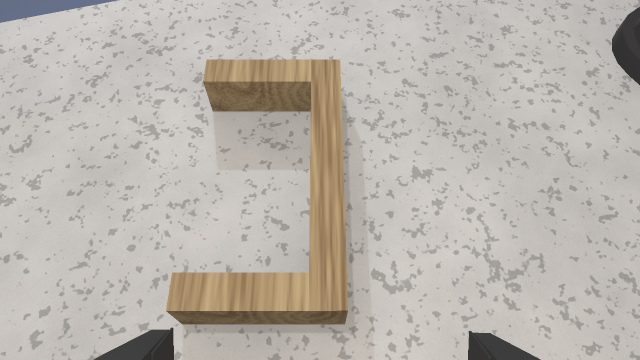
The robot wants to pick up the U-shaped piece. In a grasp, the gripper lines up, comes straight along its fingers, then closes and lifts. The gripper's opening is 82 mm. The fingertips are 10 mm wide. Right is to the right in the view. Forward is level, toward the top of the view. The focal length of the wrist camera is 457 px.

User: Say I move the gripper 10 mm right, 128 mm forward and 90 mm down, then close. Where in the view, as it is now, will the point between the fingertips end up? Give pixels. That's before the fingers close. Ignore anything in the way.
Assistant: [336, 144]

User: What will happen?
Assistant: It's held firmly, and lifts cleanly.
